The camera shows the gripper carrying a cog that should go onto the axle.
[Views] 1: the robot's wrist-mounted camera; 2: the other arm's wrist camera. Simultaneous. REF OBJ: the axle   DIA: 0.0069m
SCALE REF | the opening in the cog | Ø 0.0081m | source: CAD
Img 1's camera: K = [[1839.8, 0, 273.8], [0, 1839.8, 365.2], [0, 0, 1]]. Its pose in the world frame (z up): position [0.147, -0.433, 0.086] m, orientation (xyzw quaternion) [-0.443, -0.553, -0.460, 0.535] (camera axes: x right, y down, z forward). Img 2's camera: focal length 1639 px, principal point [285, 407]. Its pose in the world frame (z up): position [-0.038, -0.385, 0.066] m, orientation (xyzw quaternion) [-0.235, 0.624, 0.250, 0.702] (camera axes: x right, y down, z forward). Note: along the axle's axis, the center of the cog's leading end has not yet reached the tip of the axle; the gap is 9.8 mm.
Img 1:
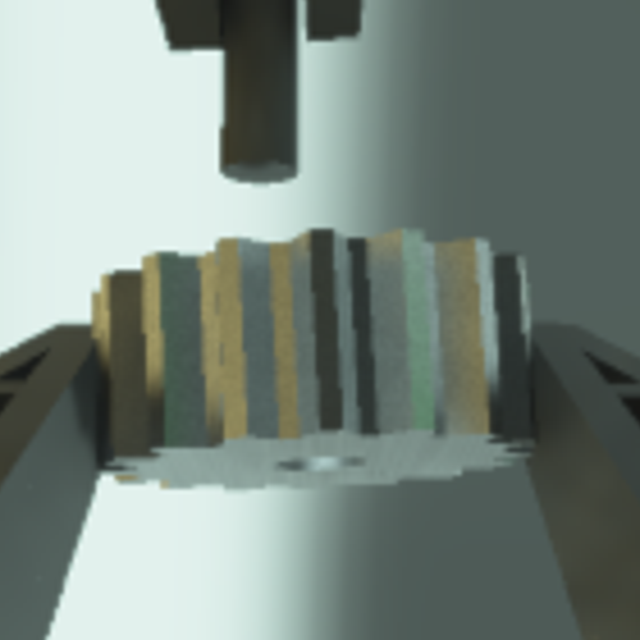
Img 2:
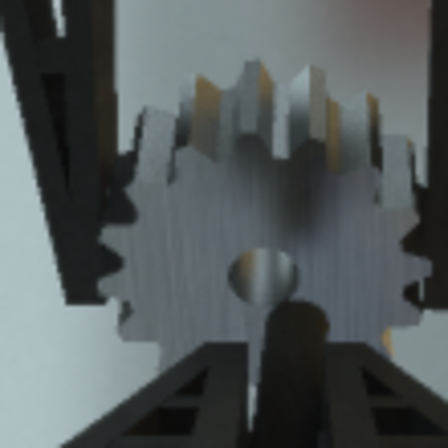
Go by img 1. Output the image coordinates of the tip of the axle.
[259, 173]

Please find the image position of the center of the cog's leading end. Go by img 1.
[309, 284]

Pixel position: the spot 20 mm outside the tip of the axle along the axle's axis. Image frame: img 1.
[257, 398]

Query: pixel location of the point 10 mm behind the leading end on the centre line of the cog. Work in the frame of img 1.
[315, 397]

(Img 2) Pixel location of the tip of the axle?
[297, 324]

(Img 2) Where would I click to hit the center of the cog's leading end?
[264, 277]

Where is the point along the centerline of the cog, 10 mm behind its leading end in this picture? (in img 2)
[266, 228]

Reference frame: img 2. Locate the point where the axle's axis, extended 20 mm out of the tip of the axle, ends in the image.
[308, 221]

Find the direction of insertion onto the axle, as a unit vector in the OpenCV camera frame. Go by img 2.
[-0.07, 0.64, -0.76]

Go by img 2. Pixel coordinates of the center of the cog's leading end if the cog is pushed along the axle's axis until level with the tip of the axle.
[256, 330]

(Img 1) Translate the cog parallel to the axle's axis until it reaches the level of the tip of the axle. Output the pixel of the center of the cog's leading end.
[309, 176]

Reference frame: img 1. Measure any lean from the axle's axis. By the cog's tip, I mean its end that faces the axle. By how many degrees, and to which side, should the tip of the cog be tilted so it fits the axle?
3° to the right

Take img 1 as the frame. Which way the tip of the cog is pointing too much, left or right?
It points too much to the left.

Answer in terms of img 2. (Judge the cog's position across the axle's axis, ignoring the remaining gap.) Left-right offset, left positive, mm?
4.3 mm

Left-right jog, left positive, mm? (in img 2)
-4.3 mm
